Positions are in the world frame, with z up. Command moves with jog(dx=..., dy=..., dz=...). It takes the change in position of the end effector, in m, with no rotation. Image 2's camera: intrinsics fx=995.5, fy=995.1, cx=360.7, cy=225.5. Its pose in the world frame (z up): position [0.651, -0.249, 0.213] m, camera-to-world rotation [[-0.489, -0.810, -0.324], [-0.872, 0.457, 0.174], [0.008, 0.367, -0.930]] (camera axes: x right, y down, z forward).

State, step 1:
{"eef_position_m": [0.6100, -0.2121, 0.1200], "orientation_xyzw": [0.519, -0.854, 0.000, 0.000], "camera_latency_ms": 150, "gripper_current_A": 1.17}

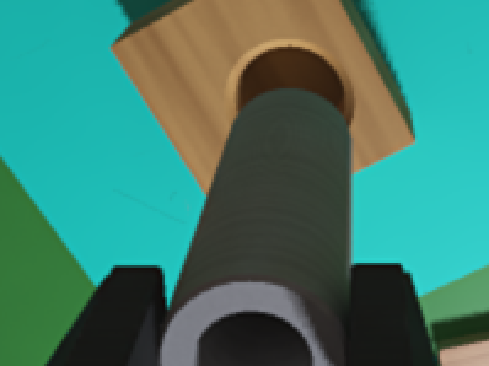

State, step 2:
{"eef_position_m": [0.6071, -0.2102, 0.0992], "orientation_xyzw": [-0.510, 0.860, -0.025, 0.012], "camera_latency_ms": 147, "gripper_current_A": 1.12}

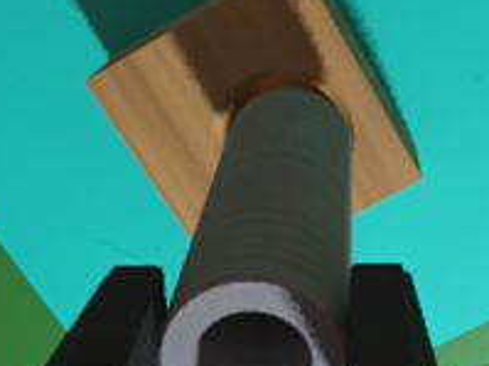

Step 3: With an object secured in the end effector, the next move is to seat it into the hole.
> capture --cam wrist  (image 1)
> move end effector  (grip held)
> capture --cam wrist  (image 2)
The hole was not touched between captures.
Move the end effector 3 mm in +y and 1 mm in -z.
jog(dx=0.0000, dy=0.0030, dz=-0.0010)
